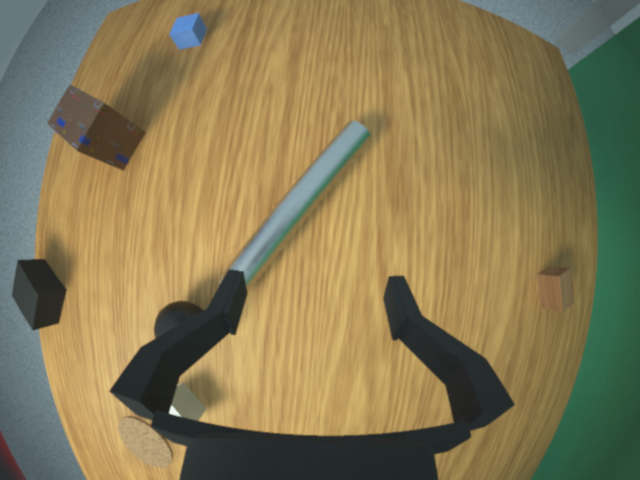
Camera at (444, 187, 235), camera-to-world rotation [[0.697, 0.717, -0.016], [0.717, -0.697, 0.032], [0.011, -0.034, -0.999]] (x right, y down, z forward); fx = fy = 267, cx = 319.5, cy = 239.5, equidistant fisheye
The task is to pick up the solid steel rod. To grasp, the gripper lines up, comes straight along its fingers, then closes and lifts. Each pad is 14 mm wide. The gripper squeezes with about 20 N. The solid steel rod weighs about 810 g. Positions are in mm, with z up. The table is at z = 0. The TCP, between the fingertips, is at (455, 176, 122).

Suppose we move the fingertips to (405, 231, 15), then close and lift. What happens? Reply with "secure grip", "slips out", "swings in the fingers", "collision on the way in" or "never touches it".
slips out

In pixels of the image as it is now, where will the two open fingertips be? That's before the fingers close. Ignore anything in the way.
(285, 179) and (357, 182)

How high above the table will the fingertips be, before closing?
15 mm
